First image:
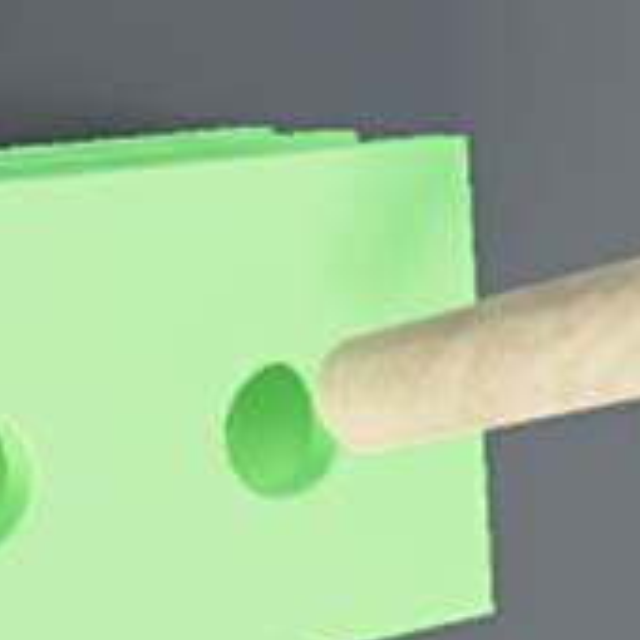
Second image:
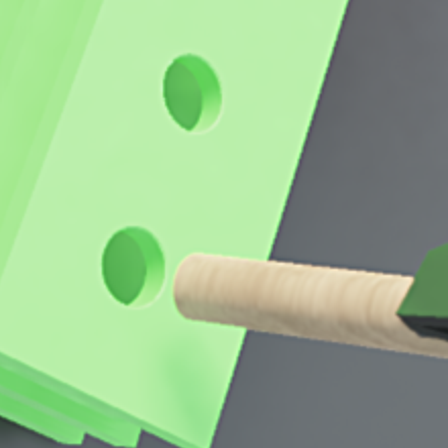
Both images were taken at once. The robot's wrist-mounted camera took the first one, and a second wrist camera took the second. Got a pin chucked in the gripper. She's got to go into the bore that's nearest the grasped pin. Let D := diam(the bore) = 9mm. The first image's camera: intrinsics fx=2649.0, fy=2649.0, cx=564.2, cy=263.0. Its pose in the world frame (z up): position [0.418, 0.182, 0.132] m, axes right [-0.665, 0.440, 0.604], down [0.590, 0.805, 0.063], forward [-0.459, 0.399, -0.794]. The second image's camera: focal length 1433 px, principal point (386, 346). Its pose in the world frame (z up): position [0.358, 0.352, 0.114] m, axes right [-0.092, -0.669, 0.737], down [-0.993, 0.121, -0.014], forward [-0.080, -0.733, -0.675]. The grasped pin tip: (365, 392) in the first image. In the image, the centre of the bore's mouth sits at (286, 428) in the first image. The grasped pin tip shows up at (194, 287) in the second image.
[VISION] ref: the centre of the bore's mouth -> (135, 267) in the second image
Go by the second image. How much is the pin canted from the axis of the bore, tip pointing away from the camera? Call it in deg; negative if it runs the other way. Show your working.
If it were straight, the pin would be seen about 40° from end-on
It's seen about 51° from end-on
Its back end leans 51 - 40 = 11° farther from the camera, so its tip points closer to the camera
Answer: -11
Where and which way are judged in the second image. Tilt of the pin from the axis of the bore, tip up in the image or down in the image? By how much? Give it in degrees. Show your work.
Tip at (194, 287)
20 mm back along its center line: (345, 306)
If it were straight, that would be at (322, 279)
The difference has a component of 29.9 px down in the image
At about 9.82 px/mm, that's 29.9 / 9.82 = 3.0 mm
Its back end leans asin(3.0 / 20) = 9° that way, so its tip points up in the image
Answer: Up, 9 degrees
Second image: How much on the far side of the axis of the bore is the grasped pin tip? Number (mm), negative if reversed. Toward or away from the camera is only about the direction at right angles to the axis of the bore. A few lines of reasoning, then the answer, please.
The second image: tip at (194, 287), bore at (135, 267)
The first image: tip at (365, 392), bore at (286, 428)
Let g be the gap along the axis, d the offset away from the second image's camera, and s the offset downward in the second image
s ≈ 2.7 mm
In the second image it looks 6.2 mm out along the axis: 0.61 g + 0.79 d - 0.01 s = 6.2
In the first image it looks 4.4 mm out along the axis: 0.53 g - 0.62 d + 0.58 s = 4.4
Solving: g = 7.7 mm, d = 2.0 mm
Answer: +2.0
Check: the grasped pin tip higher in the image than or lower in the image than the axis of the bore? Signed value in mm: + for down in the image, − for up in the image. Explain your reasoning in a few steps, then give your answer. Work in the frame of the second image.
Tip at (194, 287), bore at (135, 267)
Gap along the axis ≈ 7.7 mm
Pushed straight in, it lands at (151, 290)
Its miss has a component of 23.7 px down in the image
Scale that way ≈ 8.84 px/mm
Offset = 23.7 / 8.84 = 2.7 mm
Answer: +2.7
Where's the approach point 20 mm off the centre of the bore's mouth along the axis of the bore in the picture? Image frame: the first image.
(461, 466)
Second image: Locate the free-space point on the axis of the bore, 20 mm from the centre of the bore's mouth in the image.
(255, 257)
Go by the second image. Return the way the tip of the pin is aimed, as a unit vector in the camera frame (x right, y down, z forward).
[-0.85, -0.12, 0.52]
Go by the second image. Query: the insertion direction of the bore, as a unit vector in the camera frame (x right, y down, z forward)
[-0.74, 0.01, 0.68]
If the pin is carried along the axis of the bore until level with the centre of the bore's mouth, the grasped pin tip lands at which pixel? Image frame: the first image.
(302, 380)
